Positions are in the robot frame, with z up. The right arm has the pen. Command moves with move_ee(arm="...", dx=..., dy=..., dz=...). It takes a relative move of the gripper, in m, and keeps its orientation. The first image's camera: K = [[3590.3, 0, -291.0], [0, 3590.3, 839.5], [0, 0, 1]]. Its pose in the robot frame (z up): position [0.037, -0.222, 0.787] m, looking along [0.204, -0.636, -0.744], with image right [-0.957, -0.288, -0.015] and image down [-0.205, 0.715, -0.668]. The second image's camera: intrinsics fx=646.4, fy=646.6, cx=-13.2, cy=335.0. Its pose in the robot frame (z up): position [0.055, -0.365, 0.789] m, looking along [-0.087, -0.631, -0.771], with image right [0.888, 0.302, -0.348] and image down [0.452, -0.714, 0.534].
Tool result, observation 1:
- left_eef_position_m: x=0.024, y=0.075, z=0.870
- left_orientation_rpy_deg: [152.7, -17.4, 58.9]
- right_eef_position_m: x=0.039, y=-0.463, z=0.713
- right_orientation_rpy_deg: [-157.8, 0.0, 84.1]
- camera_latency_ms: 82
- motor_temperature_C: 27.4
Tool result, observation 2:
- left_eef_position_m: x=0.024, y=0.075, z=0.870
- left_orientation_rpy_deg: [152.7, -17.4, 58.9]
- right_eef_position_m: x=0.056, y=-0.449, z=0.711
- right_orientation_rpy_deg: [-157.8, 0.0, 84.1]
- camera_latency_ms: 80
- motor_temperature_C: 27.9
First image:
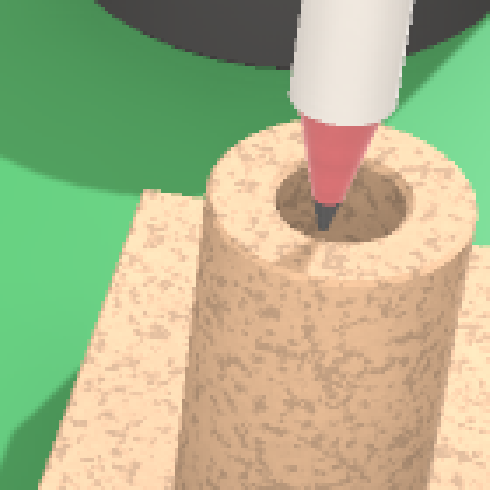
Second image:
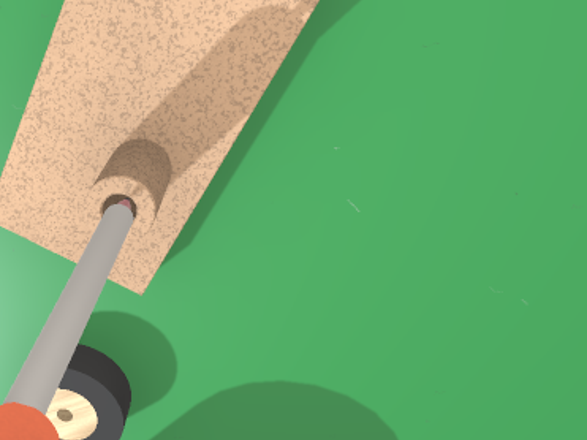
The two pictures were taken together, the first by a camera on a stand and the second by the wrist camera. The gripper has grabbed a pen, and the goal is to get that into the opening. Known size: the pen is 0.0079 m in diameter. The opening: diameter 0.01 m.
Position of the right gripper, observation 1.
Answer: x=0.039, y=-0.463, z=0.713
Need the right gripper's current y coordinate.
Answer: -0.449 m
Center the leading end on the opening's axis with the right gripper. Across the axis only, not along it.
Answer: move_ee(arm="right", dx=-0.001, dy=-0.005, dz=0.000)
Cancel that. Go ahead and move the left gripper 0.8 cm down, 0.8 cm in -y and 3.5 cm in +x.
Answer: move_ee(arm="left", dx=0.035, dy=-0.008, dz=-0.008)
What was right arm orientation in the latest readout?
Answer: [-157.8, 0.0, 84.1]
